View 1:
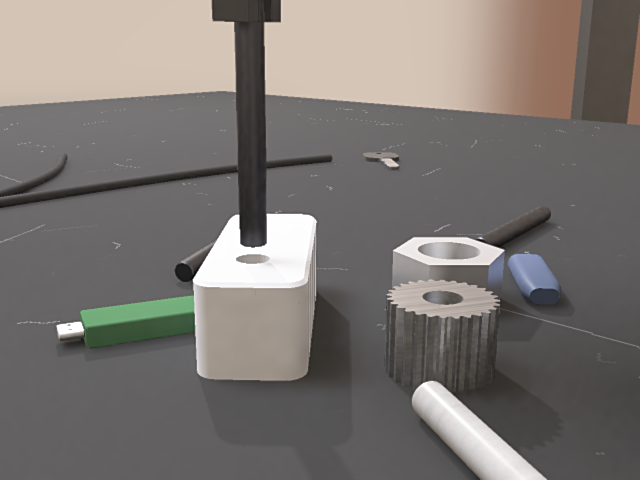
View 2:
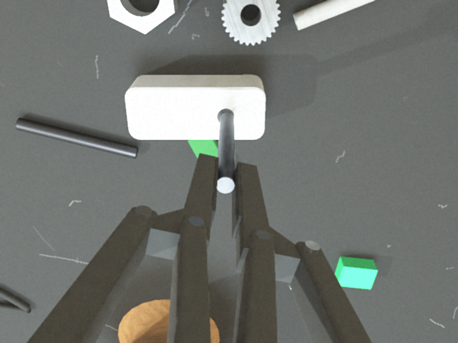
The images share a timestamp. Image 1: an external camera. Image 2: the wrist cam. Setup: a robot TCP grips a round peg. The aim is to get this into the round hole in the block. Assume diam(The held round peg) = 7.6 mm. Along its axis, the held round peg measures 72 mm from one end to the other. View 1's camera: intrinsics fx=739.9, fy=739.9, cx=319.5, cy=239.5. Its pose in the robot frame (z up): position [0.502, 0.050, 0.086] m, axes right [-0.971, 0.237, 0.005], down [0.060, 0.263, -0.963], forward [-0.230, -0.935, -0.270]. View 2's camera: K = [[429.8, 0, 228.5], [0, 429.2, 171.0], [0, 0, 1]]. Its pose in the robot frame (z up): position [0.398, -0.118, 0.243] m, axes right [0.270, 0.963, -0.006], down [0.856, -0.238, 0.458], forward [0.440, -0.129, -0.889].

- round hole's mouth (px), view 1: (252, 258)
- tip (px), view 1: (253, 244)
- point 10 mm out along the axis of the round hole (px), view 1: (252, 223)
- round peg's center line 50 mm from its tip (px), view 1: (249, 54)
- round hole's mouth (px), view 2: (225, 116)
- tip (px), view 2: (227, 118)
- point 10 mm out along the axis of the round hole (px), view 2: (225, 123)
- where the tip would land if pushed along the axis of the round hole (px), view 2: (227, 116)
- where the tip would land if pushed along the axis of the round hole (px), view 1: (253, 259)
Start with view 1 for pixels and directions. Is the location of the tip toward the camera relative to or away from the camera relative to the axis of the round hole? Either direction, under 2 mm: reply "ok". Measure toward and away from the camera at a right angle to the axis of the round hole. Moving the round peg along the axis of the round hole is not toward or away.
ok
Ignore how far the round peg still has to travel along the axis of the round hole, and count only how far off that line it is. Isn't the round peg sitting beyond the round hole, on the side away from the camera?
No
